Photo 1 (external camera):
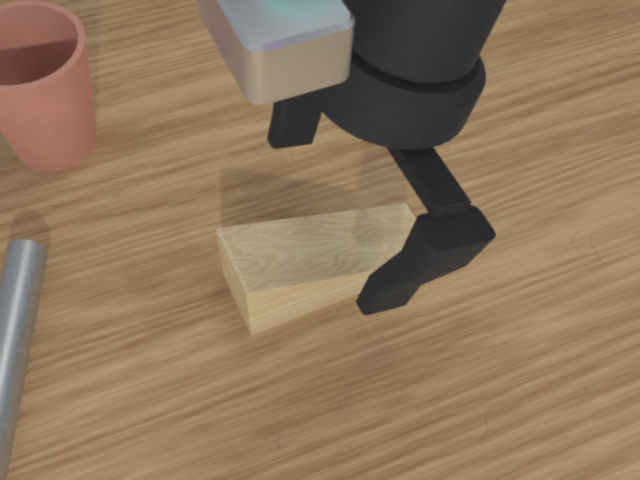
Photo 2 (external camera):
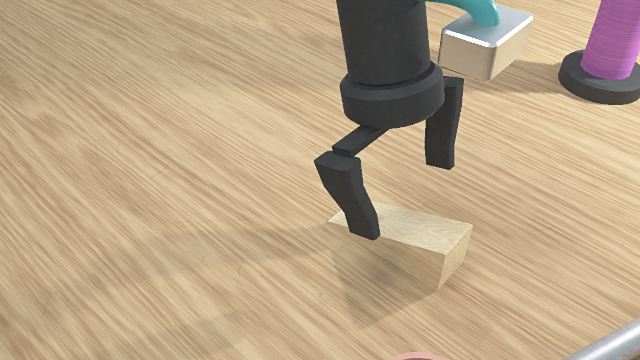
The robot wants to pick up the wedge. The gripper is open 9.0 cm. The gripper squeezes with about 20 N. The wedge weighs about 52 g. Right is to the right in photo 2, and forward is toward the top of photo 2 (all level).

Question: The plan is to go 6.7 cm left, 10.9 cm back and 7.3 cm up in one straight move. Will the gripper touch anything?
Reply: No
